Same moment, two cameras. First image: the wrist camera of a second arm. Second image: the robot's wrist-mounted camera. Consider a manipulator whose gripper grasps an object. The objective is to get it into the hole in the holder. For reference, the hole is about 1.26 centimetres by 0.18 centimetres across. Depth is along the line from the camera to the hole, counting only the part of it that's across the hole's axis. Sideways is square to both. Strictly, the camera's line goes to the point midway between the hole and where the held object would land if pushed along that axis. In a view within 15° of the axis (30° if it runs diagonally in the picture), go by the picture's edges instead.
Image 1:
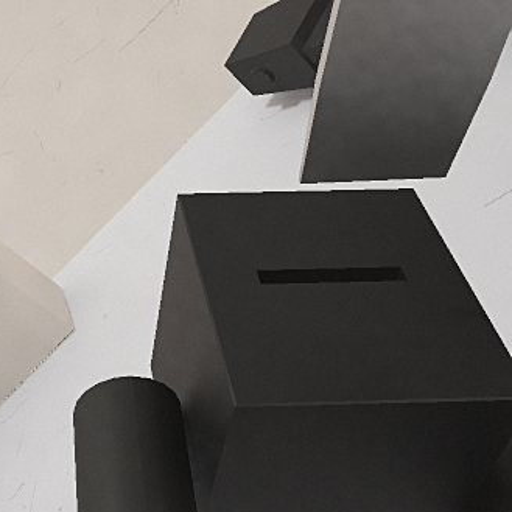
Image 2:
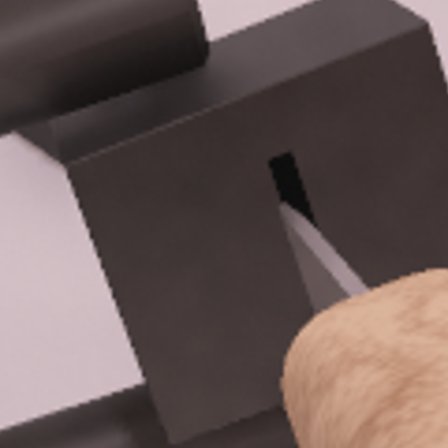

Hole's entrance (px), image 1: (331, 275)
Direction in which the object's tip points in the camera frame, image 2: [0.01, -0.34, 0.94]
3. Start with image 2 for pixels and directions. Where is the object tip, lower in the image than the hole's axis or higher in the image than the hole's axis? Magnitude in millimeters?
0.4 mm lower
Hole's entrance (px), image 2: (306, 236)
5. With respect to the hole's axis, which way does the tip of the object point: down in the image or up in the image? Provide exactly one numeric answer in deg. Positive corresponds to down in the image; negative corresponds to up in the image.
1
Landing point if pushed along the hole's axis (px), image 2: (281, 241)
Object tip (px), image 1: (371, 178)
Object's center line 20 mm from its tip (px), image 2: (367, 357)
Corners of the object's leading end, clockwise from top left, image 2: (277, 206), (285, 203), (337, 351), (329, 354)
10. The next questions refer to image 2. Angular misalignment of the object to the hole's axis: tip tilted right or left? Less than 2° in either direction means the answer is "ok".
ok
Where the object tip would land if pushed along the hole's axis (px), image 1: (333, 289)
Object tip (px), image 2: (307, 279)
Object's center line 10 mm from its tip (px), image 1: (411, 52)
